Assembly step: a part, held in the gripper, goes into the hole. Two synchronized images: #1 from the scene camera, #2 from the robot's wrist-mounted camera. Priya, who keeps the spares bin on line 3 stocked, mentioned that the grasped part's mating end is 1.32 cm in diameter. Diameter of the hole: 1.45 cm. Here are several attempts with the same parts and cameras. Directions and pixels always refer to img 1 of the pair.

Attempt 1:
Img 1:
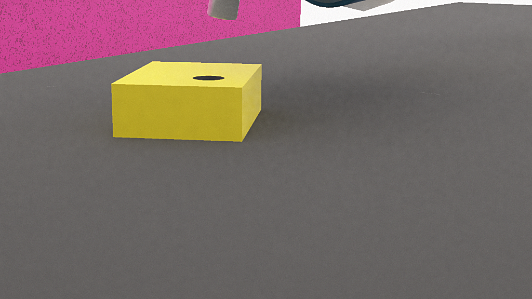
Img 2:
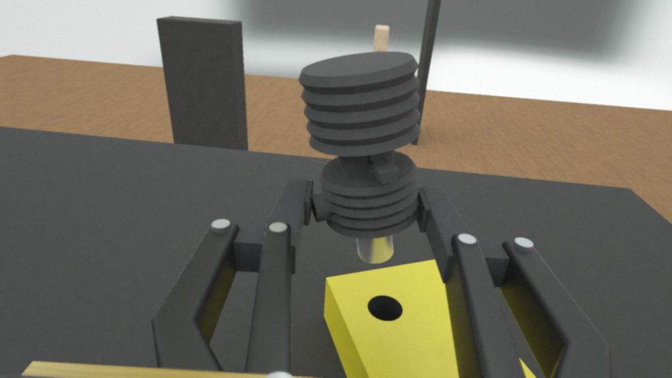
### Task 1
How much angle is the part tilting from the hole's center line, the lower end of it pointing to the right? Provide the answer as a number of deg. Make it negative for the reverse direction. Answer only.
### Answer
-9
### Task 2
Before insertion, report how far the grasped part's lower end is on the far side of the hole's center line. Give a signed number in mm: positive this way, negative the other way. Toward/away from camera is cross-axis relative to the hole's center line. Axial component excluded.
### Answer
-3
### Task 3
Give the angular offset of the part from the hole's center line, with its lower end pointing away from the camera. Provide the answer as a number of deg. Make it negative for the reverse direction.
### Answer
5
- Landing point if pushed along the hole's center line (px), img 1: x=222, y=79
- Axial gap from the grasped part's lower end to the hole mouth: 28 mm

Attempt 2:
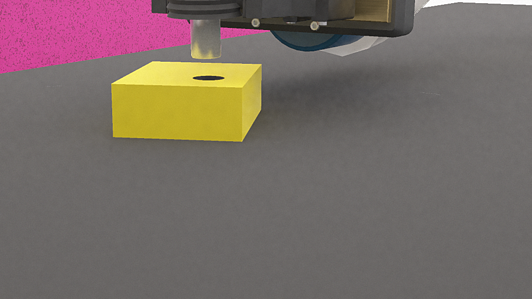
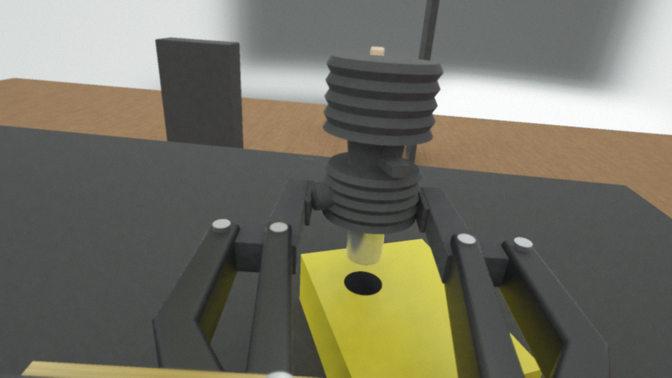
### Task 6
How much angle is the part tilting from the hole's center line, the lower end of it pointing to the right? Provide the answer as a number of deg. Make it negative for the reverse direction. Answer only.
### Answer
1
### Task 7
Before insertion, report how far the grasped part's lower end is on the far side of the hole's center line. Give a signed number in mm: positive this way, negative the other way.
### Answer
-3
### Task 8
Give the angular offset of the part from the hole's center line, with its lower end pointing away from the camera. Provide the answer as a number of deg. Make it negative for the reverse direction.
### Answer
2
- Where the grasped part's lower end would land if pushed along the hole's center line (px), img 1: x=206, y=79
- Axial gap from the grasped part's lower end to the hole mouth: 10 mm

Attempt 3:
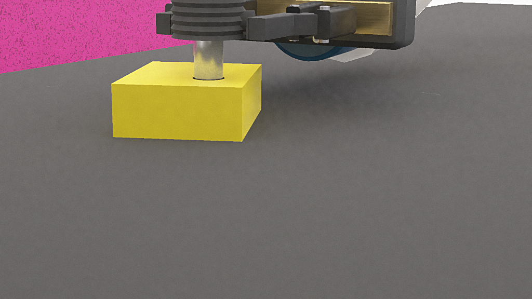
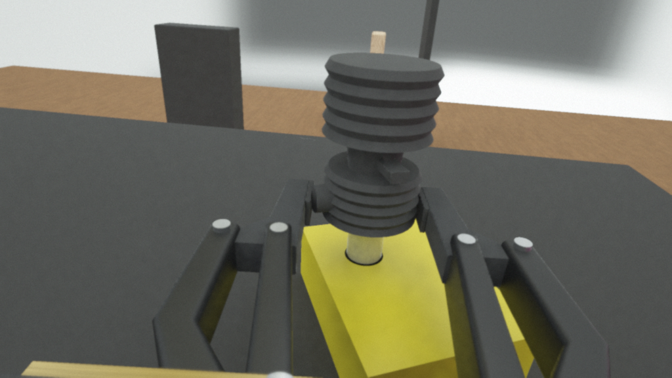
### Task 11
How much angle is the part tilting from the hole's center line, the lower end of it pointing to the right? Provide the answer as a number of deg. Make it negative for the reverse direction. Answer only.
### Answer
0
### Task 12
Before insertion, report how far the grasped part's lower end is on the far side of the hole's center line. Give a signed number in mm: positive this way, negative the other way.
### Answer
0
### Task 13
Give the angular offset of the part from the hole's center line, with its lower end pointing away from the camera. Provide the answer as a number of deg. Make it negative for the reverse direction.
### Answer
0
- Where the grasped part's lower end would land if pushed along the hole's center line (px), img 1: x=208, y=78
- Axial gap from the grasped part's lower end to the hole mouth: 0 mm

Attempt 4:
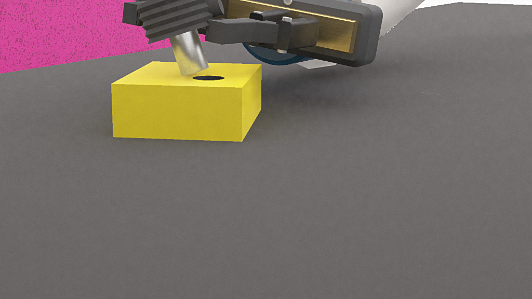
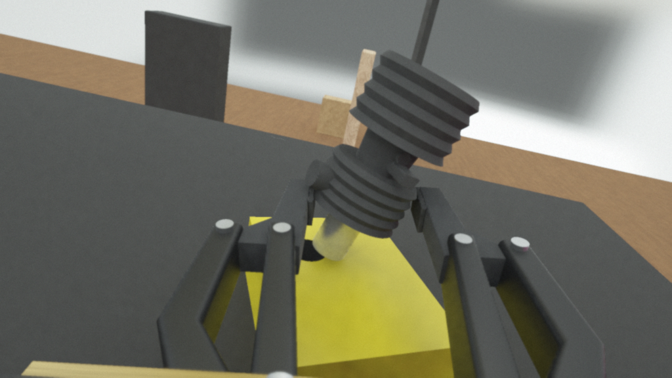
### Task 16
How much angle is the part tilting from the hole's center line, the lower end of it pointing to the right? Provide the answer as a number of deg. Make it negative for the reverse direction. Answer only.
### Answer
18
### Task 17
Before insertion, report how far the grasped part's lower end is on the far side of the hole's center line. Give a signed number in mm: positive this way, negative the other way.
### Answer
4
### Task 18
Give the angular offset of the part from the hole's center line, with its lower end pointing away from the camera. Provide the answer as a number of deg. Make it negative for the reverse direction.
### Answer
-5
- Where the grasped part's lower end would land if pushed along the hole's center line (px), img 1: x=195, y=76
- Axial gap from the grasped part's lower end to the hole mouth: 2 mm

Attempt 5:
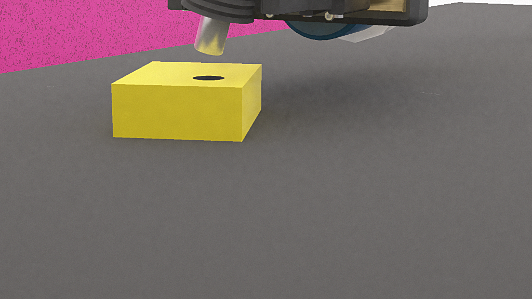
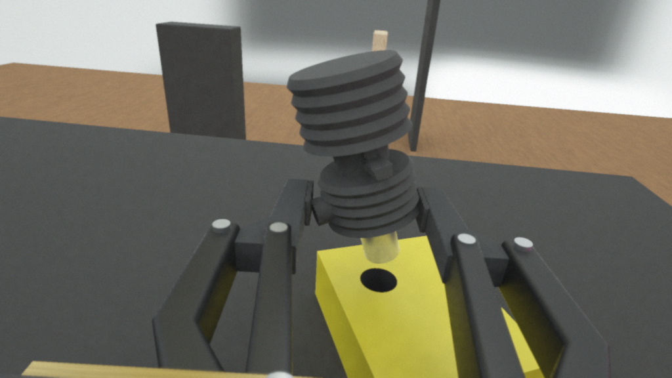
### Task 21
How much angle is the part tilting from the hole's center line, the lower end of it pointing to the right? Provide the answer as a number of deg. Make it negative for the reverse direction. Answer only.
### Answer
-14
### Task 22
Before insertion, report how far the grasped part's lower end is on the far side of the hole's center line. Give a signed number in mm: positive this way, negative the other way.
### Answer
0
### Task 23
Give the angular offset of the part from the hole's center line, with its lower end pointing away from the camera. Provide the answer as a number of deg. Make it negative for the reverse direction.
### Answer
9
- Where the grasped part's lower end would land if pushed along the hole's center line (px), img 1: x=208, y=78
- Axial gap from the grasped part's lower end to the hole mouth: 12 mm

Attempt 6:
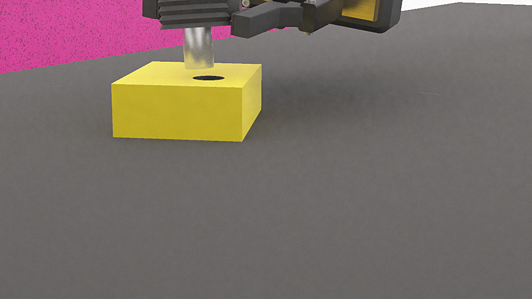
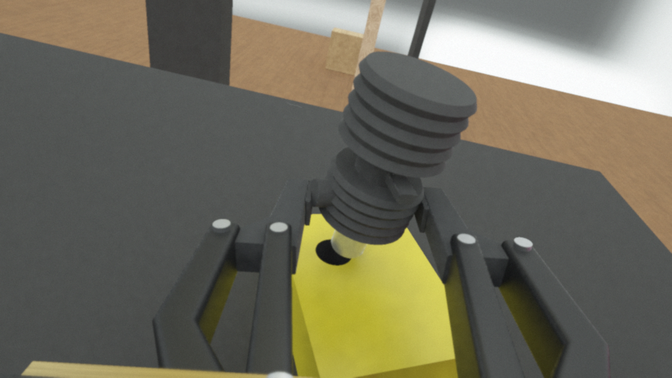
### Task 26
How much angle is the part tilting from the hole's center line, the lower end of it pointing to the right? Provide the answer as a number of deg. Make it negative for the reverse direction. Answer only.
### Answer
4
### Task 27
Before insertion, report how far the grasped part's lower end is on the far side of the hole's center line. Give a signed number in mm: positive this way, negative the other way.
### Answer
2
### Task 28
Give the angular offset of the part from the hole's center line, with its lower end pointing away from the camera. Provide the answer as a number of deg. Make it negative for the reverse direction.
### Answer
-5
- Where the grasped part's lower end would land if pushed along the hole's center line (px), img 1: x=199, y=77
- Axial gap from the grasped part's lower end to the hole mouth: 4 mm
